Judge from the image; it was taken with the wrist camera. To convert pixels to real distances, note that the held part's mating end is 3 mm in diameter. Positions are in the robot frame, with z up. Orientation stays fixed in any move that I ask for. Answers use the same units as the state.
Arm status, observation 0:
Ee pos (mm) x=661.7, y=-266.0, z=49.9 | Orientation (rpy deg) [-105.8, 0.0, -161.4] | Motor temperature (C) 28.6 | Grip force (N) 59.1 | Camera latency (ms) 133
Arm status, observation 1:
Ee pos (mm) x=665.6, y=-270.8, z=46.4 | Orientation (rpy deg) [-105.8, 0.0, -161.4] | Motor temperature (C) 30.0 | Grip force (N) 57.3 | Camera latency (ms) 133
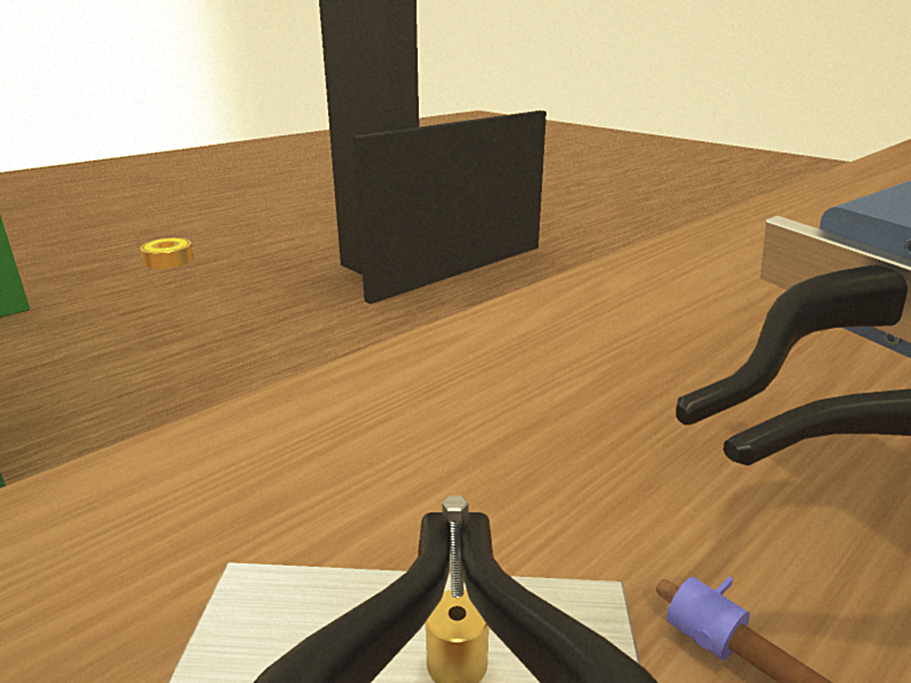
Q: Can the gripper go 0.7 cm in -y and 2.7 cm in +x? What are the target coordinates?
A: x=692.6, y=-277.8, z=46.4
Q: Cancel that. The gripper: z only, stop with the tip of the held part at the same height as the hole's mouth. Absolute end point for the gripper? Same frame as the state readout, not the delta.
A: x=665.6, y=-270.8, z=39.5
